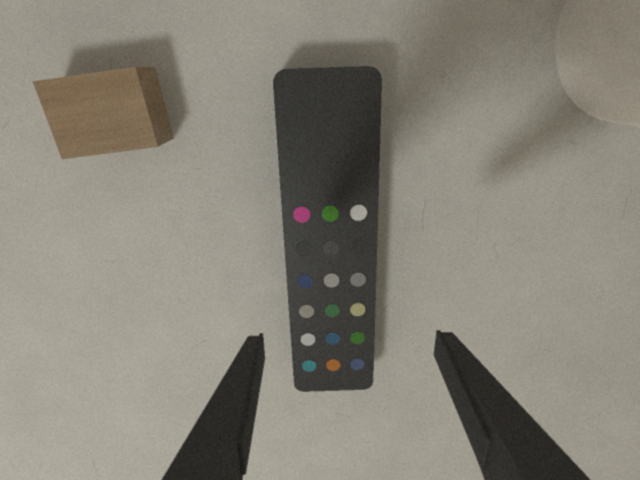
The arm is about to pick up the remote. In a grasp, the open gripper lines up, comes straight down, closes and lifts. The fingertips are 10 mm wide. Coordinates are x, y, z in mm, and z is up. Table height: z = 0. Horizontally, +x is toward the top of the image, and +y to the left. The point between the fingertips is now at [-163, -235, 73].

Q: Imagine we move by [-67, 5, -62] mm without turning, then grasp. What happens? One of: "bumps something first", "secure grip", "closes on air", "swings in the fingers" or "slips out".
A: secure grip

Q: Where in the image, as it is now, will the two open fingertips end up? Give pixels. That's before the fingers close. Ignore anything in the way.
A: [275, 375] and [379, 373]

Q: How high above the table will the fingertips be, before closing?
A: 11 mm

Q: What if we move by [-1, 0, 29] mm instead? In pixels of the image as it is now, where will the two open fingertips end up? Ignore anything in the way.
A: [252, 422] and [465, 417]

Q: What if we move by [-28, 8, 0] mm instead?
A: [245, 411] and [402, 408]

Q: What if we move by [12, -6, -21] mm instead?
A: [287, 281] and [439, 278]
